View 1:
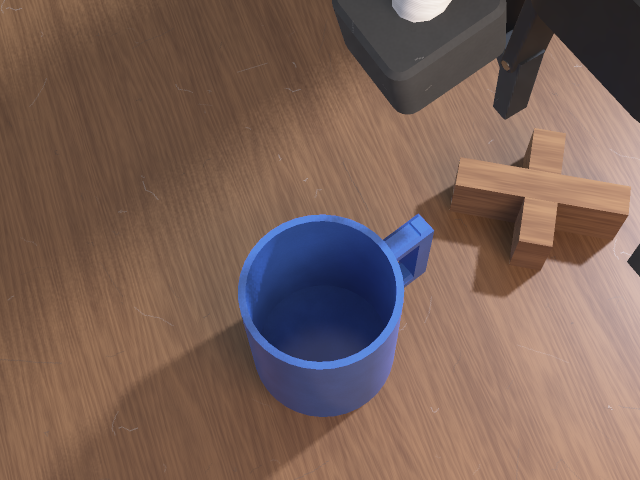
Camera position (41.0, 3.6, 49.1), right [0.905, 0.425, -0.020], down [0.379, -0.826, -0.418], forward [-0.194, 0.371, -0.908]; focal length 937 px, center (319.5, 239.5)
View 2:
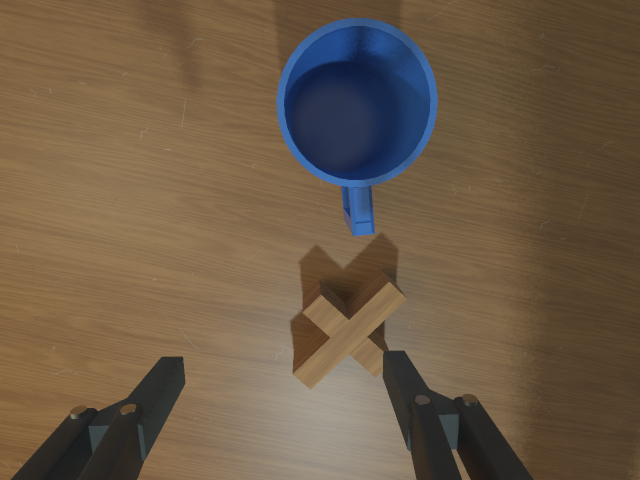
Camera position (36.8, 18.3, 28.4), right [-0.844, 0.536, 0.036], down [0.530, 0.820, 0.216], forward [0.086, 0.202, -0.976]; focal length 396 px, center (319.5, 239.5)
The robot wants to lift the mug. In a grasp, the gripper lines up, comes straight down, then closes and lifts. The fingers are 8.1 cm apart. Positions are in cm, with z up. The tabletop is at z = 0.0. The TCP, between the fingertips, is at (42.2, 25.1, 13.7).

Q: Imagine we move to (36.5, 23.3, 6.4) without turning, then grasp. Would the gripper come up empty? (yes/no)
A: no

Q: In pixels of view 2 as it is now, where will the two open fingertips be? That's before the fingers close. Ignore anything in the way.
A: (284, 227) and (427, 224)

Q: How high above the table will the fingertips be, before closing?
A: 6.4 cm

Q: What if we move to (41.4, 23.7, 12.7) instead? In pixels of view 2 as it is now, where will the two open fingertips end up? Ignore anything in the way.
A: (185, 325) and (376, 320)

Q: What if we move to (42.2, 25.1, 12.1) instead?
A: (194, 351) and (376, 346)

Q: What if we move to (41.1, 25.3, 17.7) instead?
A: (177, 428) and (439, 420)

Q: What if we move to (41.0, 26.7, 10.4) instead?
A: (241, 347) and (405, 342)

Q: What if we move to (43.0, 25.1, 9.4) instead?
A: (195, 333) and (352, 329)

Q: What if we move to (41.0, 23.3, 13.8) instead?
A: (180, 322) and (386, 317)

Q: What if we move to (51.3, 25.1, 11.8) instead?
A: (39, 445) and (212, 439)
